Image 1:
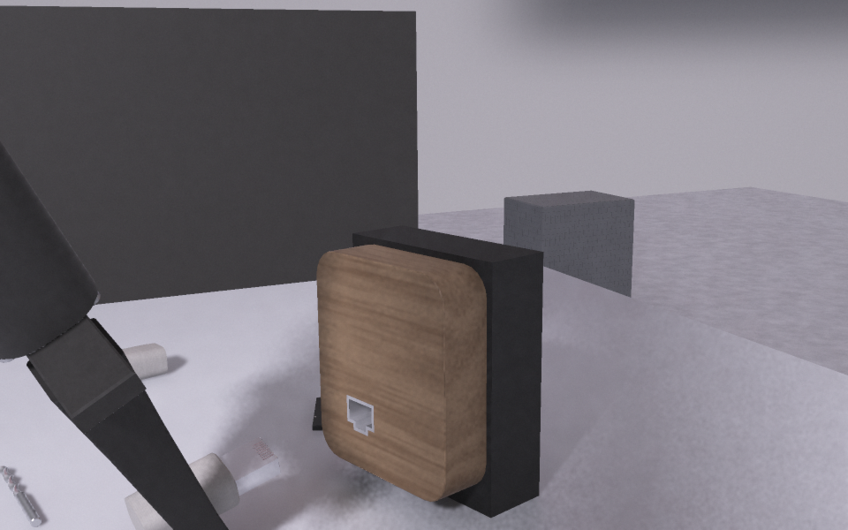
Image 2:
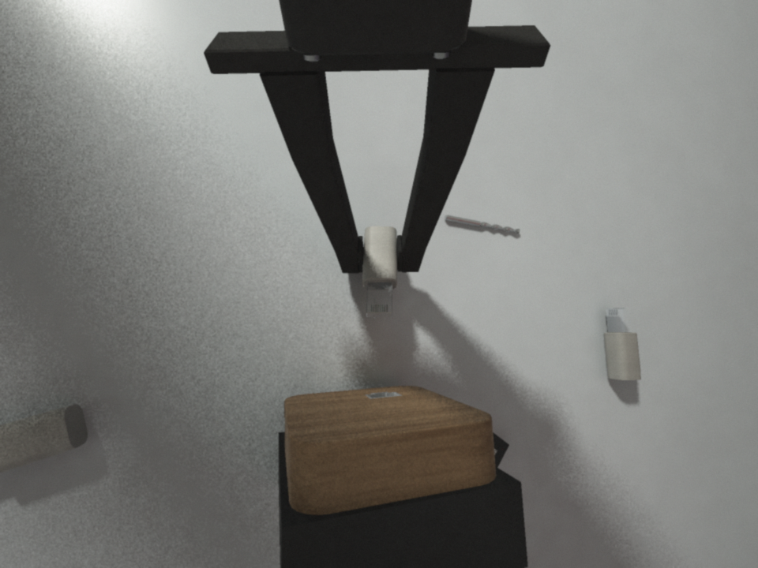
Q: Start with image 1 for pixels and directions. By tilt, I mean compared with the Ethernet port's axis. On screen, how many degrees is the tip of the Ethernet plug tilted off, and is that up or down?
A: 9°, up
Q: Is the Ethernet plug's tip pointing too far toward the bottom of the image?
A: No
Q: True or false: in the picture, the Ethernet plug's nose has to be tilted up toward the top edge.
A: False
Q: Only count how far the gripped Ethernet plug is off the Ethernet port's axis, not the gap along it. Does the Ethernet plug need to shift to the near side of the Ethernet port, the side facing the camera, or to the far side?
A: near
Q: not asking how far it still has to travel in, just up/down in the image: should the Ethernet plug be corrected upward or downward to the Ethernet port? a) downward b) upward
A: b
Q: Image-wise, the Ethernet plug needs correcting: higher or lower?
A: Higher
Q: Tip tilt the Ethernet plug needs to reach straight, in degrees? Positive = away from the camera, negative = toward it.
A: +13°
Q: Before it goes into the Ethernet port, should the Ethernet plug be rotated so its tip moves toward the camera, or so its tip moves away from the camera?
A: It should be rotated so its tip moves away from the camera.
